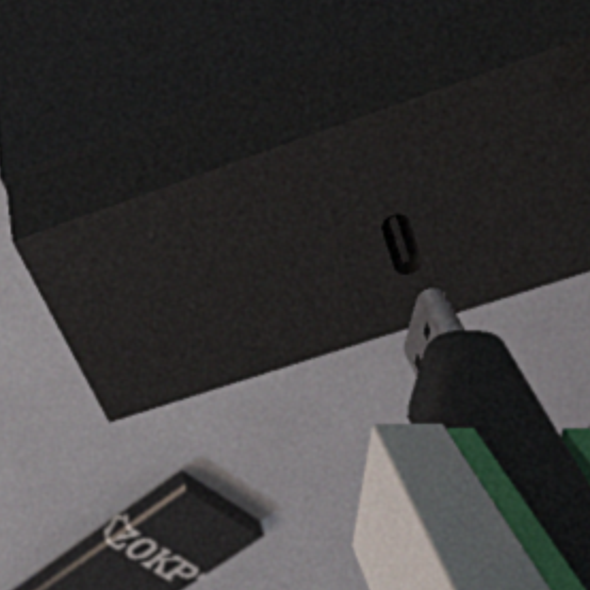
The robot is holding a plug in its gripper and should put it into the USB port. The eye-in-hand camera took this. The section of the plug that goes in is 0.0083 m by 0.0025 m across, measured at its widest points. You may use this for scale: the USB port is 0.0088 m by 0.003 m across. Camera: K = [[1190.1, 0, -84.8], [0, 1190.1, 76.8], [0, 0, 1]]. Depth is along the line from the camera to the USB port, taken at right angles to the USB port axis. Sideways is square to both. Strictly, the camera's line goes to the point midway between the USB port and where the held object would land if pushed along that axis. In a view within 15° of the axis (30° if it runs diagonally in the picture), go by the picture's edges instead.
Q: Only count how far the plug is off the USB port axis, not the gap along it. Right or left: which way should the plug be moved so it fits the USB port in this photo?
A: right
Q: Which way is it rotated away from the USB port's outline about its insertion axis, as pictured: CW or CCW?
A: CW
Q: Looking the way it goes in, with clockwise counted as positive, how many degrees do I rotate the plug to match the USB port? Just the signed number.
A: -25
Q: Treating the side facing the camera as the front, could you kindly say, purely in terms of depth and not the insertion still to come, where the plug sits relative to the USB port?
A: In front of it
